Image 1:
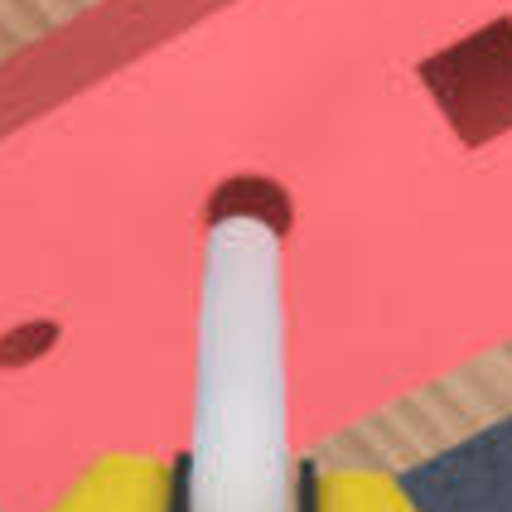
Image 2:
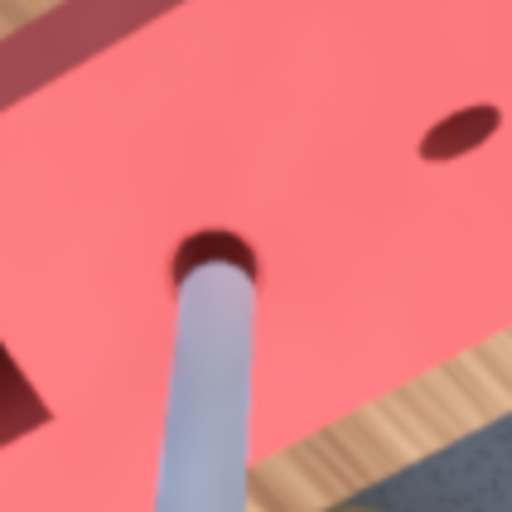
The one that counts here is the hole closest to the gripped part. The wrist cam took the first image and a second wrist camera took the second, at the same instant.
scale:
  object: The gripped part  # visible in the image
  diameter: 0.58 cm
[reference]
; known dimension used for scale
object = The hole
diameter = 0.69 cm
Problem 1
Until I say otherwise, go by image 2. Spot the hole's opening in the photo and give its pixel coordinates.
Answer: (214, 272)
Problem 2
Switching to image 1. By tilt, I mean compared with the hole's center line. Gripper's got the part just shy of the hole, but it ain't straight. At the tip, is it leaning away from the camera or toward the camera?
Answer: Away
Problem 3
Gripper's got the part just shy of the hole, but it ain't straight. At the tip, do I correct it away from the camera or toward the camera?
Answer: Toward
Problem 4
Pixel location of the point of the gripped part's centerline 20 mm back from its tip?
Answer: (241, 342)
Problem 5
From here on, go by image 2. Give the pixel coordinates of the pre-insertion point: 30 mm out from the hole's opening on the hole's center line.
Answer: (207, 437)
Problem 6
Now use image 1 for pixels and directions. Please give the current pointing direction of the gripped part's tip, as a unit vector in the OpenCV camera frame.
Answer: [0.06, -0.21, 0.98]
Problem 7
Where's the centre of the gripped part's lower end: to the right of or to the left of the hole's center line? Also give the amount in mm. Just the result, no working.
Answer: 0 mm
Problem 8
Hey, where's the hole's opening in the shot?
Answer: (248, 217)
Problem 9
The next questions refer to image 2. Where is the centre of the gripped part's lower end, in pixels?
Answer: (218, 293)
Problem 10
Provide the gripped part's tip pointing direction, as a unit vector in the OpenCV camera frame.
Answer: [0.11, -0.39, 0.91]
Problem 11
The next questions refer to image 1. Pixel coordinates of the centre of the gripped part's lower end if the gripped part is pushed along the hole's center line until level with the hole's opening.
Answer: (244, 222)
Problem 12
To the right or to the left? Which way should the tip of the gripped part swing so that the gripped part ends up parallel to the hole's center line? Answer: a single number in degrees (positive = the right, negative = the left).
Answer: 1
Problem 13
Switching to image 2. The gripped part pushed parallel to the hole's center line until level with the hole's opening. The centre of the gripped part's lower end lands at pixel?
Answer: (219, 266)
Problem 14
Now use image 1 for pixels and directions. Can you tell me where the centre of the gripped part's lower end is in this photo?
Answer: (242, 249)
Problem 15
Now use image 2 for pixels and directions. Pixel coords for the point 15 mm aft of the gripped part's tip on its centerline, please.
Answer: (210, 386)
